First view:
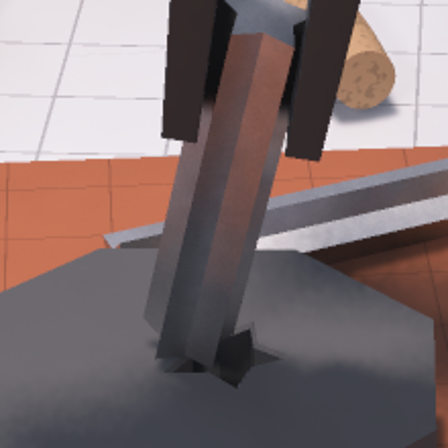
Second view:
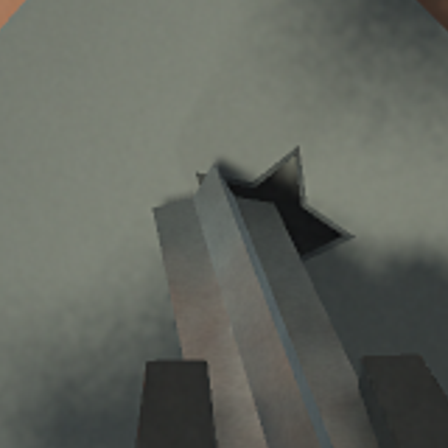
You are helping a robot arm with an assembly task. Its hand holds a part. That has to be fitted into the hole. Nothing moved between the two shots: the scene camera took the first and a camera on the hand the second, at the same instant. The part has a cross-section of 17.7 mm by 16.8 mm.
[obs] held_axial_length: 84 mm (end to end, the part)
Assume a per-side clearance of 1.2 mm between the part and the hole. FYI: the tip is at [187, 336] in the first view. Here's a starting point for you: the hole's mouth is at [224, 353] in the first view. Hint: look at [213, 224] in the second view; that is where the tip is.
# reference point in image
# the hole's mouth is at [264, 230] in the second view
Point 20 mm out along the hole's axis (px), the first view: [220, 265]
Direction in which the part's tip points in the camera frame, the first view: [-0.32, 0.66, 0.68]
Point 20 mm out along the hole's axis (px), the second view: [252, 245]
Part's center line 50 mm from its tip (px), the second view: [263, 377]
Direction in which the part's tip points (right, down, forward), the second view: [-0.08, -0.43, 0.90]
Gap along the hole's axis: 3.2 mm
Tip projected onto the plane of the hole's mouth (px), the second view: [215, 222]
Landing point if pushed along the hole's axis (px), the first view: [187, 350]

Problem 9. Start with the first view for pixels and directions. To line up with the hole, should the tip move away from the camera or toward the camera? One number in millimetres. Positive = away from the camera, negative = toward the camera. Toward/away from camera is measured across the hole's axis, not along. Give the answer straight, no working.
-1.8

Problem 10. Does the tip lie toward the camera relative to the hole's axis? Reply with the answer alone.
No

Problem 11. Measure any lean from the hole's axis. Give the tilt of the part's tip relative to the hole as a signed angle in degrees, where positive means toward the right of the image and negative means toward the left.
-11°

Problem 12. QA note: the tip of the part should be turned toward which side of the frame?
Right

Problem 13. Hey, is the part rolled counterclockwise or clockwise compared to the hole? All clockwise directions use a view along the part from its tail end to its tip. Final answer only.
Counterclockwise

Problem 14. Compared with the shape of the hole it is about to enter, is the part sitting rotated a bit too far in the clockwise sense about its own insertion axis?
No

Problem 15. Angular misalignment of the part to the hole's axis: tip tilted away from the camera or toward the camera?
Away

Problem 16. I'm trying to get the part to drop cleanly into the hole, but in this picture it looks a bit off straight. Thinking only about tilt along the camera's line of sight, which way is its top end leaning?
Toward the camera
